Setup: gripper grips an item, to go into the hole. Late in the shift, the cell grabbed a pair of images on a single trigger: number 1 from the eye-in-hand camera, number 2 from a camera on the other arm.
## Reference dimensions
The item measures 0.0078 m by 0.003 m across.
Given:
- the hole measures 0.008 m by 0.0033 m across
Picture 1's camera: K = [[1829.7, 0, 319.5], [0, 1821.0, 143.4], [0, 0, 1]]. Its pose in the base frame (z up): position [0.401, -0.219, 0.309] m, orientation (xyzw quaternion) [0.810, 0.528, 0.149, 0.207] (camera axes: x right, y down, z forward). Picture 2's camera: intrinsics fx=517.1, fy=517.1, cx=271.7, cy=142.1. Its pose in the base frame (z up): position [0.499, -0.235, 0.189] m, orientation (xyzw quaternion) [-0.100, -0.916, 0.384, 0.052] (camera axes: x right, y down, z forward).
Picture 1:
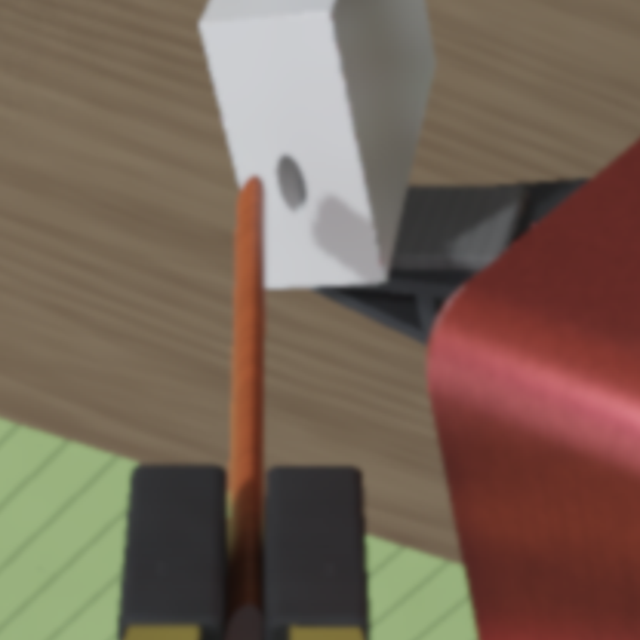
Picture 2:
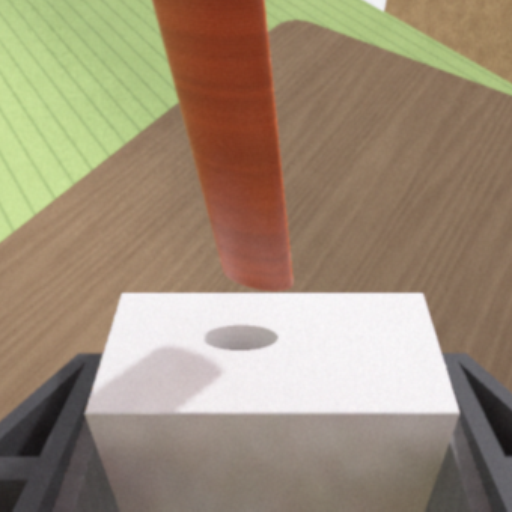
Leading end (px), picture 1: (251, 203)
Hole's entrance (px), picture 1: (291, 184)
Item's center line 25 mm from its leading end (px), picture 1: (248, 359)
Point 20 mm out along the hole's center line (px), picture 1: (256, 292)
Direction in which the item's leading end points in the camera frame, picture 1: [-0.02, -0.58, 0.82]
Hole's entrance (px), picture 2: (240, 337)
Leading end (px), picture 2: (257, 275)
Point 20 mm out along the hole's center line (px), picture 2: (232, 188)
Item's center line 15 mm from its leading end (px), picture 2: (239, 178)
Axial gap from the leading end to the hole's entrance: 6 mm
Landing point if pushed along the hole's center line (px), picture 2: (258, 314)
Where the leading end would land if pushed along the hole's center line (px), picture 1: (262, 172)
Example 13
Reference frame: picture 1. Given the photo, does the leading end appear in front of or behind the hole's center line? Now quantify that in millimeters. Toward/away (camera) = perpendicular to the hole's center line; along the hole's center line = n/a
0 mm
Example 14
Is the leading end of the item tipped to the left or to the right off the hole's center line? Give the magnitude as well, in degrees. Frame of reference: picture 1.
11° left
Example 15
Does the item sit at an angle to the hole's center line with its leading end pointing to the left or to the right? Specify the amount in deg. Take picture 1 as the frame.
11° left
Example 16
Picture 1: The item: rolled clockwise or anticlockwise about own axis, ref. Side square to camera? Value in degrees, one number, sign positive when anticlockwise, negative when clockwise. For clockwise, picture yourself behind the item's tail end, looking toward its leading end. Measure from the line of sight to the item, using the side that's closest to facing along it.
-6
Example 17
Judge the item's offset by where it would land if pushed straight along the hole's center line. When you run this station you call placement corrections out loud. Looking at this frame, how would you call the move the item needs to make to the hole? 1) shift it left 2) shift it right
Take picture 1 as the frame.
2
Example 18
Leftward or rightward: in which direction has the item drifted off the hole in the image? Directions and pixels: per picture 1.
Leftward
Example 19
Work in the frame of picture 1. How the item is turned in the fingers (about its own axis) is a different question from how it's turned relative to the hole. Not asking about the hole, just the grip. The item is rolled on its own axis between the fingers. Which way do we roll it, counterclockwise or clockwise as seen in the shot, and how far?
Counterclockwise, 6°
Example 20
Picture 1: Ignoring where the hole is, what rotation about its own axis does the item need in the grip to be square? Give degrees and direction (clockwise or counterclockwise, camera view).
6° counterclockwise
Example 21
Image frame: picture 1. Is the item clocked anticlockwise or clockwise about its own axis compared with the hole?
Clockwise
